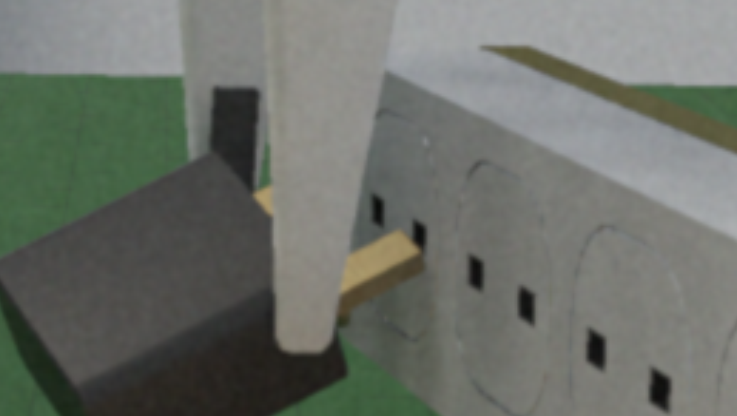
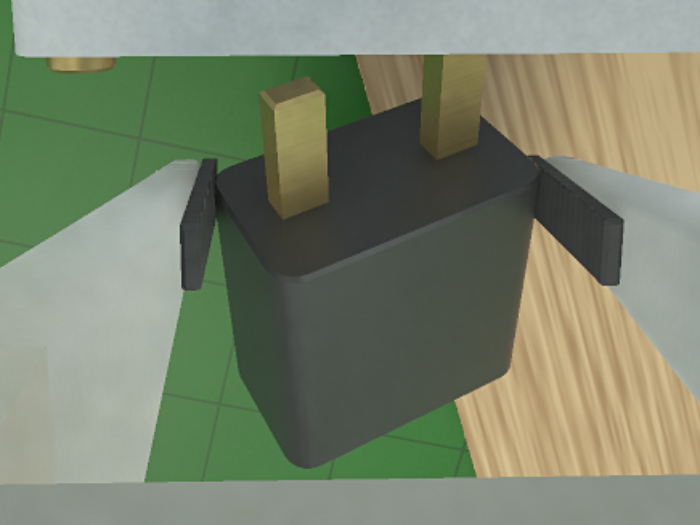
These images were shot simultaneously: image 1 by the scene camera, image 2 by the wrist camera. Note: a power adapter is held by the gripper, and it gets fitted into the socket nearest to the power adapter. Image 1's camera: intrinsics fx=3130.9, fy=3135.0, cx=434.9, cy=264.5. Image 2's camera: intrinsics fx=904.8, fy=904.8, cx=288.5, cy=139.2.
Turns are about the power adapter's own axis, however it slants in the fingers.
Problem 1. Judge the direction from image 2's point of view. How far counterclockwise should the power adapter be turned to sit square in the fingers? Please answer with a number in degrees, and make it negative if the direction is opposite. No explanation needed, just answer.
-26
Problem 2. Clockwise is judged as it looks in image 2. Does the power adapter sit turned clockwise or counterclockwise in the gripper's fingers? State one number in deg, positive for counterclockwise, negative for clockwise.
26
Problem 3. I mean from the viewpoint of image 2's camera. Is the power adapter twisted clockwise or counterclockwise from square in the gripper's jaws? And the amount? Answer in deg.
Counterclockwise, 26°
